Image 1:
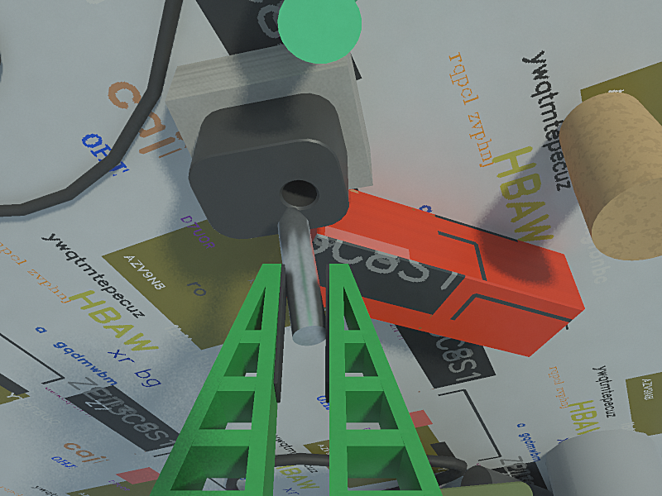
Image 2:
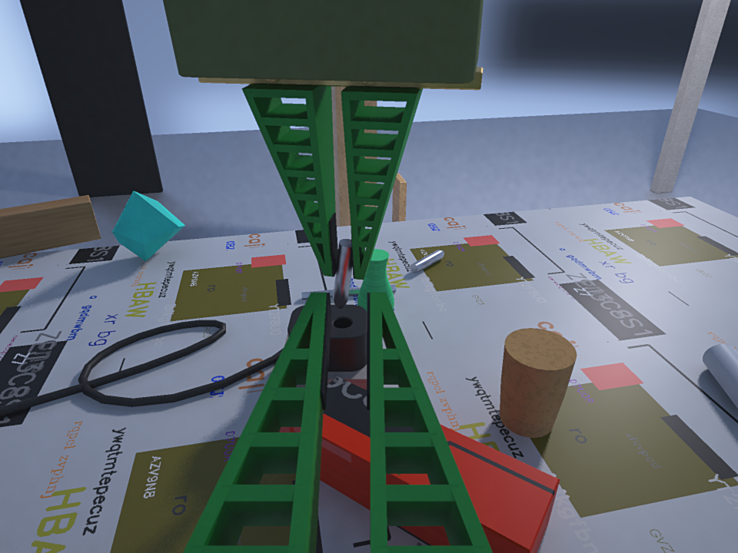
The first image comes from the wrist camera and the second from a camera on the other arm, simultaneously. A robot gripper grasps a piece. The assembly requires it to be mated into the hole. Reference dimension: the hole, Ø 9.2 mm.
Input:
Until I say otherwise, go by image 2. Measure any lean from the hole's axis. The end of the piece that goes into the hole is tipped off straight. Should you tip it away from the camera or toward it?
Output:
toward
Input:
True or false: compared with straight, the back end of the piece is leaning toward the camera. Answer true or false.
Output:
true
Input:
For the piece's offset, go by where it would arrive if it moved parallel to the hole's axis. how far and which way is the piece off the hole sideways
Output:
1.2 mm left
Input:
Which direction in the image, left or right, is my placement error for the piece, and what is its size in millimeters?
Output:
Left, 1.2 mm
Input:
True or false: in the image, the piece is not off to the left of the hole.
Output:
False
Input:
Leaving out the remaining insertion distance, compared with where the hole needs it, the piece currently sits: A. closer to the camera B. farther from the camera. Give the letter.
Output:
B
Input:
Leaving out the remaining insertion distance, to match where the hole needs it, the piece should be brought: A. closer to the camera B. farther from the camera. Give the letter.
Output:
A
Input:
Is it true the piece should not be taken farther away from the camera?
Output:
Yes
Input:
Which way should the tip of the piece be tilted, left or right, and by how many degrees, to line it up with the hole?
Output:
Right, 8 degrees
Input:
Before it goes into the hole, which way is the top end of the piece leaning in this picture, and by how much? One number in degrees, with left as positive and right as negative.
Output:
-8°
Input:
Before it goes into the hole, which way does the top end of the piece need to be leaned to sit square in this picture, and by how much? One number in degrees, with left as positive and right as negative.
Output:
8°
